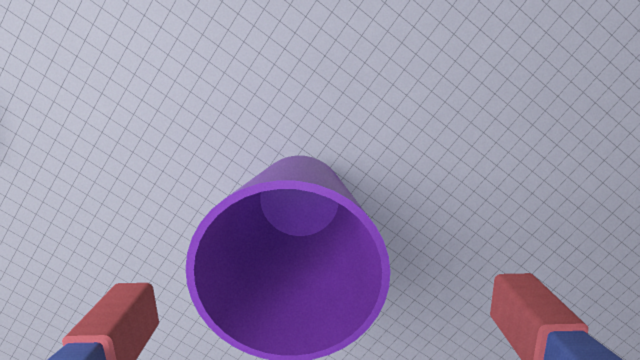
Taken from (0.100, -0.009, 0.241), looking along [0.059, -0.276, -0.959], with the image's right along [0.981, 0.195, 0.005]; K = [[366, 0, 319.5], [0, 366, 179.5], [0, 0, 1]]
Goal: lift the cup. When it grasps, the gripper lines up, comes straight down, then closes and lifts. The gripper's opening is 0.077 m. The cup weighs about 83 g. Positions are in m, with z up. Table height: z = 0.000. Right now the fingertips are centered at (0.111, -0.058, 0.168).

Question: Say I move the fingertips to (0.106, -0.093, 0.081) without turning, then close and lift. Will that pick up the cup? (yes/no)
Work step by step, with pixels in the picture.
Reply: Open fingertips: (217, 254) and (376, 250)
Their height above the table: 0.081 m
Way in: a finger hits the cup at (388, 262).
Answer: no
